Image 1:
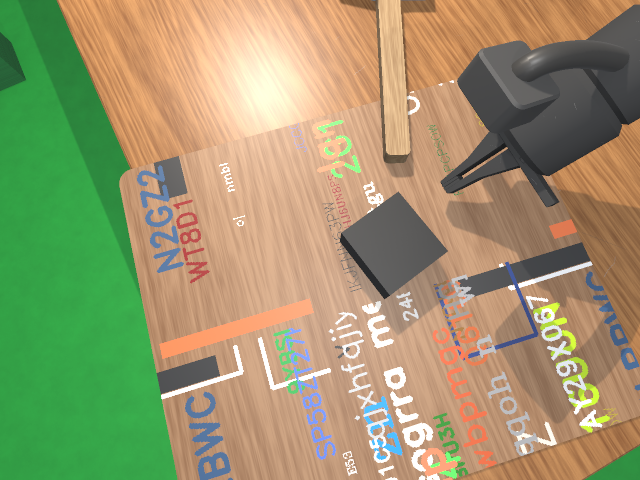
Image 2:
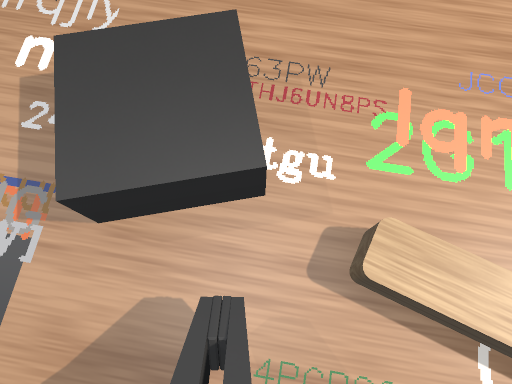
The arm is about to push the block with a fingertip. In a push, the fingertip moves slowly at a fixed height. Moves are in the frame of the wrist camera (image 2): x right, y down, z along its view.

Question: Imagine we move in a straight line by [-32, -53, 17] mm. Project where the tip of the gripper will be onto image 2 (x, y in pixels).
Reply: [130, 132]

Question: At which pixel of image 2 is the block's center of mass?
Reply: [165, 119]

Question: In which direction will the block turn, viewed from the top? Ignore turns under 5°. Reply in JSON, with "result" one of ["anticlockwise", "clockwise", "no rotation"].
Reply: {"result": "clockwise"}

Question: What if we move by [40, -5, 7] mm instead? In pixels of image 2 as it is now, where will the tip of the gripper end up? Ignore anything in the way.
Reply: [358, 288]

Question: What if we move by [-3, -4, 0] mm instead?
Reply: [211, 296]

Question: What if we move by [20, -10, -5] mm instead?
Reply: [297, 278]
